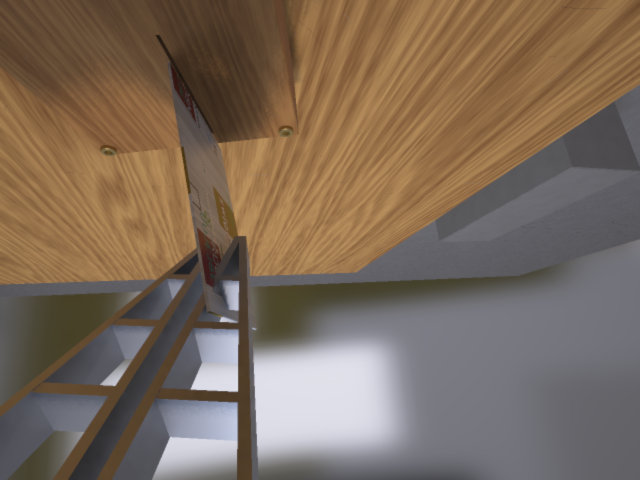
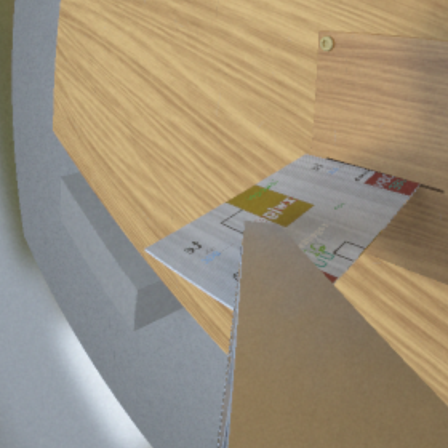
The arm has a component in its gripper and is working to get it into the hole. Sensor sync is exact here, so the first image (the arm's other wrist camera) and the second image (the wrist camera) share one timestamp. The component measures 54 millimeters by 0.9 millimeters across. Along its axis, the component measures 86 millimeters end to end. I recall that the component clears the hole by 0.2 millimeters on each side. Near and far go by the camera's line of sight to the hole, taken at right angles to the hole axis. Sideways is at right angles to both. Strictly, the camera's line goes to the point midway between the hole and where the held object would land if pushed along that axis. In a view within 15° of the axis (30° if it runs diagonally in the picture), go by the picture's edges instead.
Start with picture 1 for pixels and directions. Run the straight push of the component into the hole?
No. Swing the component's tail end 8.3° left and 4.6° to the far side, pivoting on its tip. Shift the component 3.0 mm left and 9.1 mm to the near side. Then guide it straight in.

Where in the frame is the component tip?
x=198, y=112

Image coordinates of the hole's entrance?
x=190, y=93

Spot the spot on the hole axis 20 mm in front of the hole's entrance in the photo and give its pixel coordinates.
x=189, y=139

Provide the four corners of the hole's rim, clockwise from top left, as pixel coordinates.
x=156, y=37, x=160, y=37, x=213, y=132, x=211, y=132

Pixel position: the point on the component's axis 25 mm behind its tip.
x=208, y=165

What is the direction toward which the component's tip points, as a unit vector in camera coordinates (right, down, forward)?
[-0.25, -0.91, 0.32]

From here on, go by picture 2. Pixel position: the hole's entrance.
x=381, y=174

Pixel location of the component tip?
x=359, y=168

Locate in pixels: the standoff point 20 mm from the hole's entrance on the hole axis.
x=358, y=187

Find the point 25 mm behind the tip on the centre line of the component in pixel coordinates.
x=327, y=194

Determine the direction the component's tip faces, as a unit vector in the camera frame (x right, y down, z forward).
[0.69, -0.33, 0.64]

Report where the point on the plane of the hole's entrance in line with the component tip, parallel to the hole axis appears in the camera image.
x=361, y=167

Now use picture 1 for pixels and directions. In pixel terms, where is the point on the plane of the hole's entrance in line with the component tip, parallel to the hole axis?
x=198, y=109

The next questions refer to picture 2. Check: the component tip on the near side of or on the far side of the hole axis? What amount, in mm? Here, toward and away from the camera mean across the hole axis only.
7.2 mm to the far side
